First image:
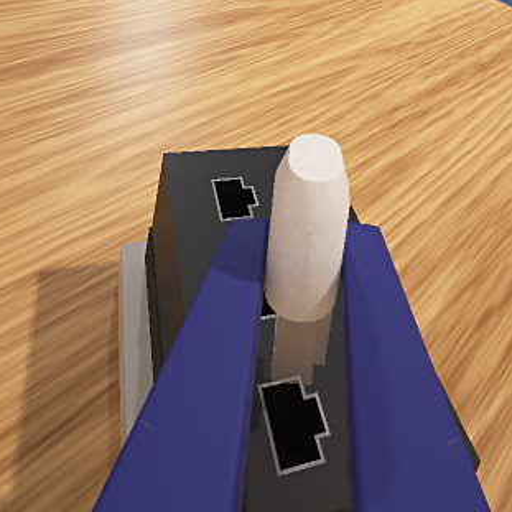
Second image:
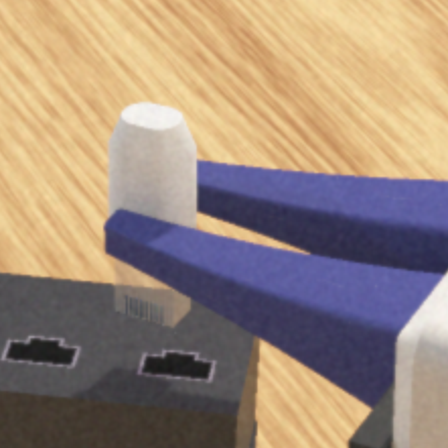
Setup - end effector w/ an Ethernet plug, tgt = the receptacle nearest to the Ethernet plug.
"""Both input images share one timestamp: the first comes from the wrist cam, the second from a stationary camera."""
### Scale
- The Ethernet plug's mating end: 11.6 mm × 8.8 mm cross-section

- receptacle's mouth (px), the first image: (289,422)
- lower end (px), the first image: (292,347)
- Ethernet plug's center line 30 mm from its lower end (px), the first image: (309,204)
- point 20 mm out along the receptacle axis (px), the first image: (314,334)
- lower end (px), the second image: (153,311)
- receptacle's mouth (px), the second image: (177,367)
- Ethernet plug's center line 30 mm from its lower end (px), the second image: (152,161)
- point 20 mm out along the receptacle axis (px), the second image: (182,265)
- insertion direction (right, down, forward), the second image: [-0.05, 0.94, 0.35]
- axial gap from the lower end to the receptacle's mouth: 10.6 mm
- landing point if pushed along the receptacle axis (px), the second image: (150,365)
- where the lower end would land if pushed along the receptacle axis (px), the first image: (280,391)

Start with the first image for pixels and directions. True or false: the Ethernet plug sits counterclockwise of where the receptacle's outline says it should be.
False.

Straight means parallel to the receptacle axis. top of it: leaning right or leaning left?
left

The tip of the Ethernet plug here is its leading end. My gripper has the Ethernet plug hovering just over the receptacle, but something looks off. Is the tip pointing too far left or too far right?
Too far right.

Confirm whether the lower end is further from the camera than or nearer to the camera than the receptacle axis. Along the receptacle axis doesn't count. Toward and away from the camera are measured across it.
further

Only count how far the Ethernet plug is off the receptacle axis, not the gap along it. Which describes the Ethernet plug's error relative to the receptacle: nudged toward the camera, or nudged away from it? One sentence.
It's nudged away from the camera.
